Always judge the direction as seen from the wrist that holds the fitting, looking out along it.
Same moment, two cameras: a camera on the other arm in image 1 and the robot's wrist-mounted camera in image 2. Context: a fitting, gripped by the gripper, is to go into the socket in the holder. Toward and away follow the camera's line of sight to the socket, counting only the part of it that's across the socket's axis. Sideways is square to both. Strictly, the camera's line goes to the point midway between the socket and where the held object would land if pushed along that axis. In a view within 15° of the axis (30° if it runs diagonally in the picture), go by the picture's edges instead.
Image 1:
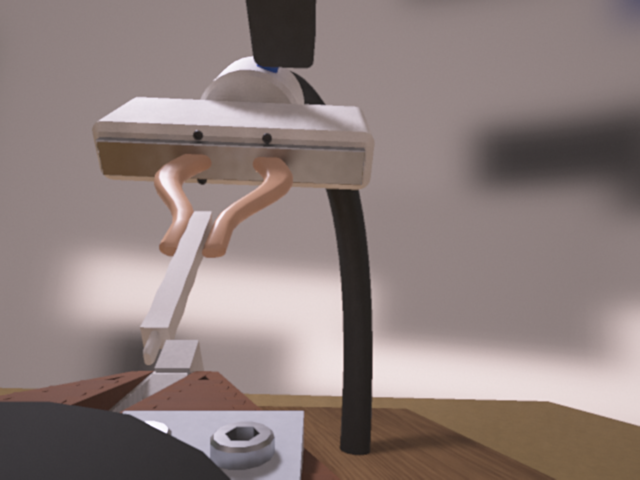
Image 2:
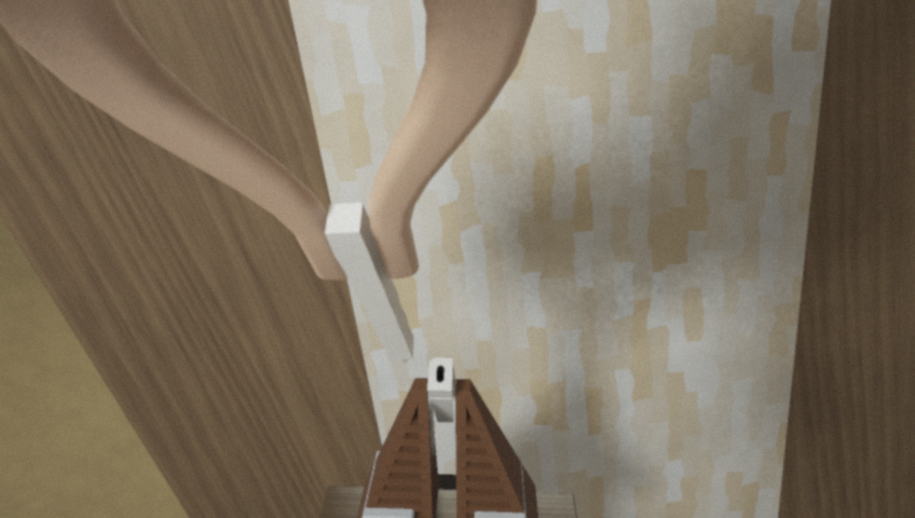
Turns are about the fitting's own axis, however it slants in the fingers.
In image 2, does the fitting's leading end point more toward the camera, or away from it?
away
